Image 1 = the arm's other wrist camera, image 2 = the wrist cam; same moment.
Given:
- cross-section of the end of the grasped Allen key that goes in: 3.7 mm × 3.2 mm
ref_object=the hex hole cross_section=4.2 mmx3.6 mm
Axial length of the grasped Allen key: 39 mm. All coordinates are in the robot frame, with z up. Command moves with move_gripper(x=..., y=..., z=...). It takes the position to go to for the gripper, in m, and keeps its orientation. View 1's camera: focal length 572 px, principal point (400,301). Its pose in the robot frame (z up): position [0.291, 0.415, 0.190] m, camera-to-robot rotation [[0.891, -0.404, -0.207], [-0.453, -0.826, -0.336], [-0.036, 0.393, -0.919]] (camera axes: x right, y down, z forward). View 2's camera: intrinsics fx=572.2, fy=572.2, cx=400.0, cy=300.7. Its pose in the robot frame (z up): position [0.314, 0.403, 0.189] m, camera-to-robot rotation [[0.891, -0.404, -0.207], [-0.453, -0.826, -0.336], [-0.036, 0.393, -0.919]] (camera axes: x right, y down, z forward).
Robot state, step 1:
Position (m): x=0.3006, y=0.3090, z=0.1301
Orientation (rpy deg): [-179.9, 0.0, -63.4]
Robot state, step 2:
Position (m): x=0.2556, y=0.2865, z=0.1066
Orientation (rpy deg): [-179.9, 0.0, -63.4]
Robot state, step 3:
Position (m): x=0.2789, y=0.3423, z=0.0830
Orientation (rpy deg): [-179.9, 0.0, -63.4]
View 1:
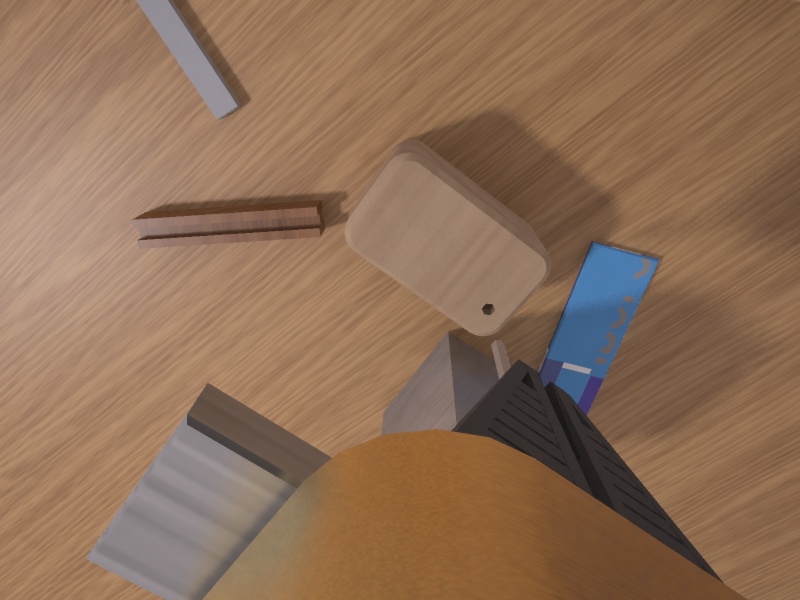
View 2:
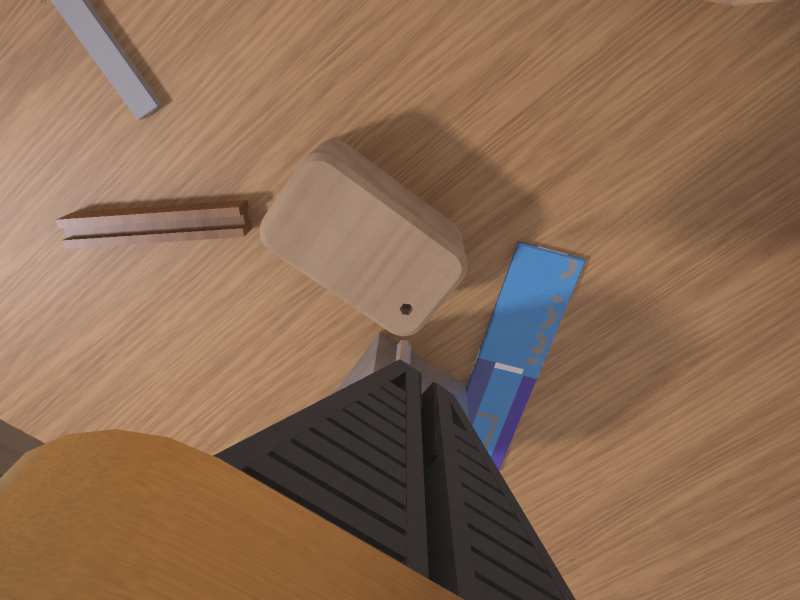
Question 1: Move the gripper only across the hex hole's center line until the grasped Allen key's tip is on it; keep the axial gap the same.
move_gripper(x=0.2789, y=0.3423, z=0.0830)
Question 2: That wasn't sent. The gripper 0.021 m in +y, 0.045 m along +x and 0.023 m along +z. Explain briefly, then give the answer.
Now at x=0.2789, y=0.3423, z=0.0830
Move by x=0.0450, y=0.0210, z=0.0230
x: 0.2789 + 0.0450 = 0.3239
y: 0.3423 + 0.0210 = 0.3633
z: 0.0830 + 0.0230 = 0.1060
Answer: move_gripper(x=0.3239, y=0.3633, z=0.1060)
